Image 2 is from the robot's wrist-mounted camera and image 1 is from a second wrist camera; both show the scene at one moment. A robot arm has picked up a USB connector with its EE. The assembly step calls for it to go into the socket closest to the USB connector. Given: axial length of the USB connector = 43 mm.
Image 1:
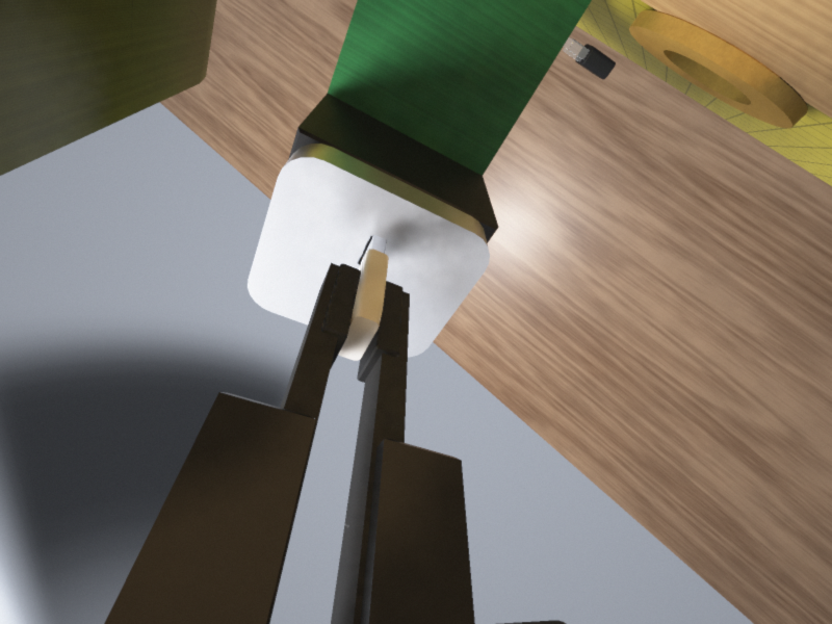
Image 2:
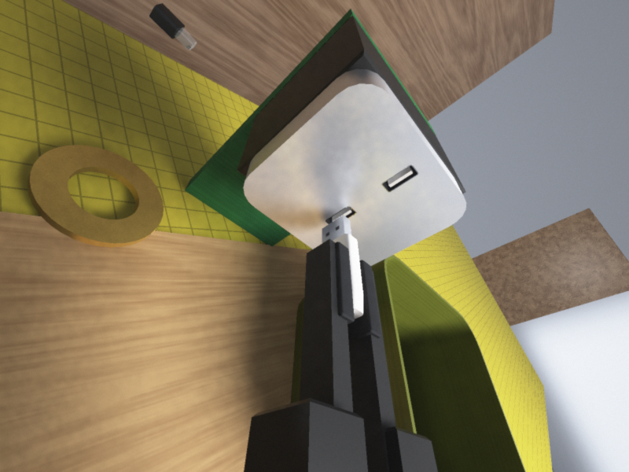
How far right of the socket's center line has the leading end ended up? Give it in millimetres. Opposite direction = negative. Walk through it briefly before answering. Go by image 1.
Leading end at [373, 251], socket at [370, 252]
Gap along the axis ≈ 2.8 mm
Pushed straight in, it lands at [374, 246]
Its miss has a component of 2.4 px right
Scale that way ≈ 2.93 px/mm
Offset = 2.4 / 2.93 = 0.8 mm
Final answer: +0.8

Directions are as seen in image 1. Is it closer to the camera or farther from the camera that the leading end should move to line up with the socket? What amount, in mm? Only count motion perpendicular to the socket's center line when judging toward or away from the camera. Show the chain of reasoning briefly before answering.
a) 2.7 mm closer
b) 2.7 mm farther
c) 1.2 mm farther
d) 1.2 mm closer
Image 1: leading end at [373, 251], socket at [370, 252]
Image 2: leading end at [335, 224], socket at [340, 216]
Let g be the gap along the axis, d the offset away from image 1's camera, and s the offset to the right in image 1
s ≈ 0.8 mm
In image 1 it looks -0.8 mm out along the axis: 0.53 g + 0.85 d = -0.8
In image 2 it looks 3.0 mm out along the axis: 0.68 g - 0.57 d - 0.47 s = 3.0
Solving: g = 2.7 mm, d = -2.7 mm
Final answer: b

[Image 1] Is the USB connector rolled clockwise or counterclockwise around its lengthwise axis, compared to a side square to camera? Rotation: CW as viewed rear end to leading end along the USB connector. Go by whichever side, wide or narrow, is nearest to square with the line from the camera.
clockwise

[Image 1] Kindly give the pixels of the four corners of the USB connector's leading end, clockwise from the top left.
[374, 234], [386, 239], [373, 267], [360, 262]

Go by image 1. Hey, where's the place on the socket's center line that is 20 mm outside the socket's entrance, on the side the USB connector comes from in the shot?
[364, 286]

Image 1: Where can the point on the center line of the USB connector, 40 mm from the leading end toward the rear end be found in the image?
[358, 331]

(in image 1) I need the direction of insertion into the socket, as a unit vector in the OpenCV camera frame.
[0.01, -0.64, 0.77]

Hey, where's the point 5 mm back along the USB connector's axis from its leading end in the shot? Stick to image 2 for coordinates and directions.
[336, 233]

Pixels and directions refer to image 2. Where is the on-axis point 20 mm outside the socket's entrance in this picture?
[343, 253]

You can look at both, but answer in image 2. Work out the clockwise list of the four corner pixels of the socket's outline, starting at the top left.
[325, 220], [348, 205], [356, 212], [333, 227]

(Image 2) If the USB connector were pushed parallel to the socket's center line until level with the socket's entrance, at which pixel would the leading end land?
[335, 219]

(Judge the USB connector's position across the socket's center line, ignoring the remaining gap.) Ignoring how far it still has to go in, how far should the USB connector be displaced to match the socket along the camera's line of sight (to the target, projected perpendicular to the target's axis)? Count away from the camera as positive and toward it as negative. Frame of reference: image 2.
-1.6 mm

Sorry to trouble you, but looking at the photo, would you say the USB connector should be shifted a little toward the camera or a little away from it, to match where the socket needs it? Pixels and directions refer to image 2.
toward
